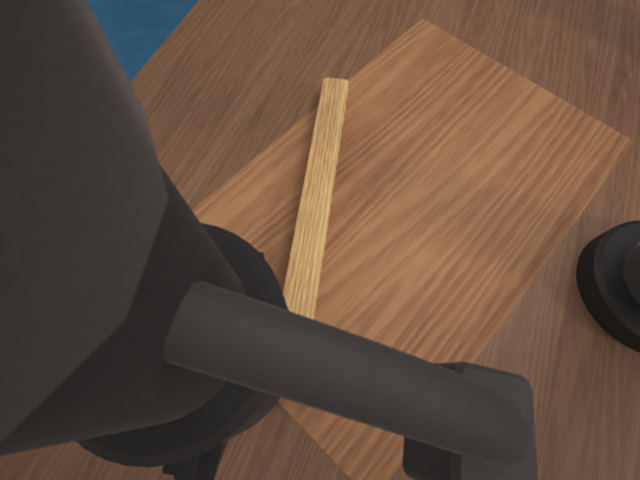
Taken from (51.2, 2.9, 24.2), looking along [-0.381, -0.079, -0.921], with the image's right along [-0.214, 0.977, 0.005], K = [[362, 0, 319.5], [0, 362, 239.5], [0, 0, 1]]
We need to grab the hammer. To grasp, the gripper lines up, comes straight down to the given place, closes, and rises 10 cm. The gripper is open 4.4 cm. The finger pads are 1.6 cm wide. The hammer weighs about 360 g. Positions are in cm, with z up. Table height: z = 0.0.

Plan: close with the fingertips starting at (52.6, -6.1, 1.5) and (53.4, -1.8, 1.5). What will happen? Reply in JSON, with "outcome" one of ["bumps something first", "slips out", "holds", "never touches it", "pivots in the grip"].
{"outcome": "never touches it"}
